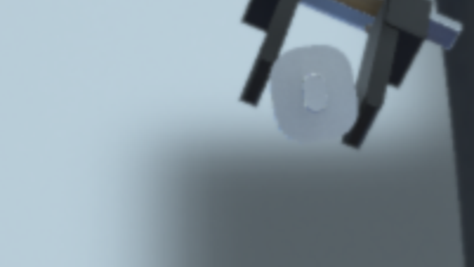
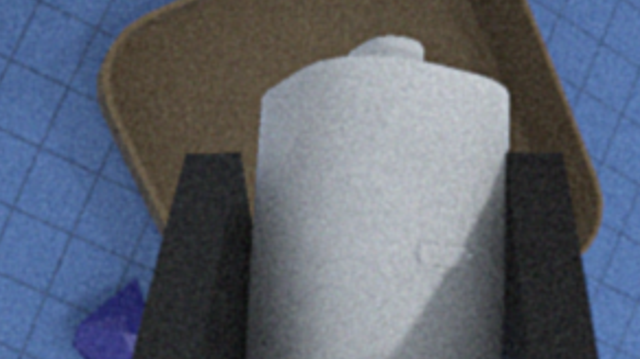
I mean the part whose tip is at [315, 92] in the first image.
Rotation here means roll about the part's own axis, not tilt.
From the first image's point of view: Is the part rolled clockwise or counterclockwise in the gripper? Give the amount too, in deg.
counterclockwise, 31°
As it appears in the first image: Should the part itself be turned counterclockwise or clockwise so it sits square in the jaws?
clockwise
